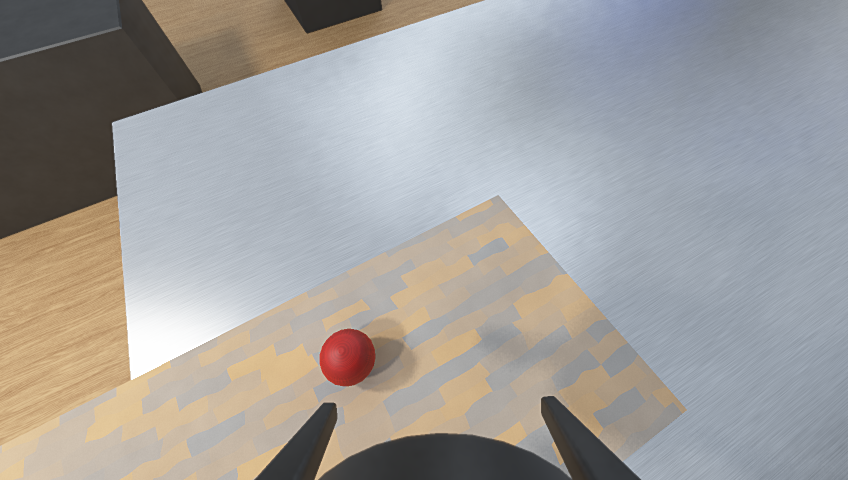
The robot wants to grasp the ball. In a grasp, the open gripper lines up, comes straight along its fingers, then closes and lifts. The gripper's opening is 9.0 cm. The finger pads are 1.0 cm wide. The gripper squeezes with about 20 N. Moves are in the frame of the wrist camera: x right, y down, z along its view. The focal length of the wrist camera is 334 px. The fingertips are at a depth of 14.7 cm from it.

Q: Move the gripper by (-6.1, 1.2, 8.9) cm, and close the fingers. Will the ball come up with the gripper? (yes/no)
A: yes
